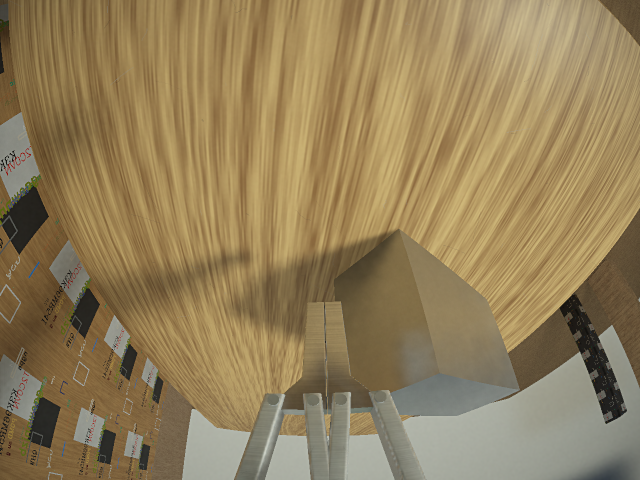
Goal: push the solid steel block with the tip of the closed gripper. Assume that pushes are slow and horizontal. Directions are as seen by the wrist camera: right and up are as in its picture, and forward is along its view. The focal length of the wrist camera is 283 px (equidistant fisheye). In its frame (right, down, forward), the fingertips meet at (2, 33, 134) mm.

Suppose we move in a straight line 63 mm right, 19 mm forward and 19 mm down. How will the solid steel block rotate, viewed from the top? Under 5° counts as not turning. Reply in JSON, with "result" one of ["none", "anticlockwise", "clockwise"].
{"result": "clockwise"}

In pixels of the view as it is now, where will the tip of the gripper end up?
(430, 327)

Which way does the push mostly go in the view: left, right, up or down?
right

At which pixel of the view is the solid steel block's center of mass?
(437, 342)

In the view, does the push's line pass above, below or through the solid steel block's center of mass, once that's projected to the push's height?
Above it
